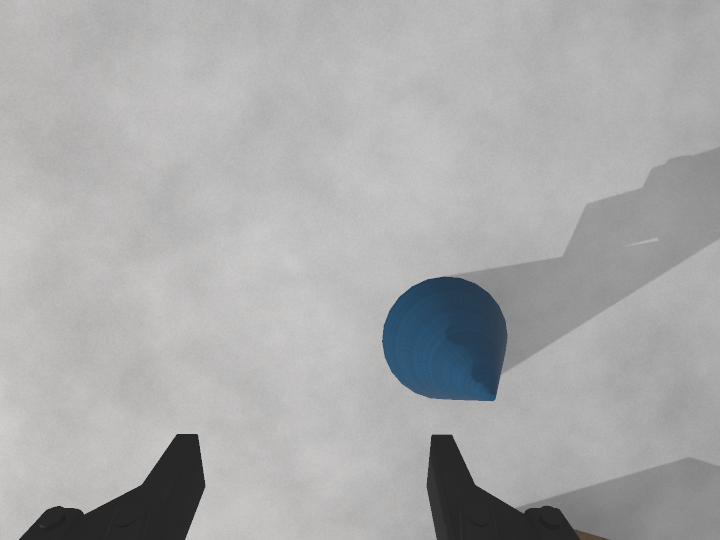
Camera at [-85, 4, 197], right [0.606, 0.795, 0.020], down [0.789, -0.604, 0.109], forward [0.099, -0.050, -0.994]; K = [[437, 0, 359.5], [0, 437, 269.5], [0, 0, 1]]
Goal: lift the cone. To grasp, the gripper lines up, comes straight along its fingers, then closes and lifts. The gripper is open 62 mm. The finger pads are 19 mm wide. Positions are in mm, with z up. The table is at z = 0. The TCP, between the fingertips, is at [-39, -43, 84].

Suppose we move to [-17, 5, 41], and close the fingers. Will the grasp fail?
No
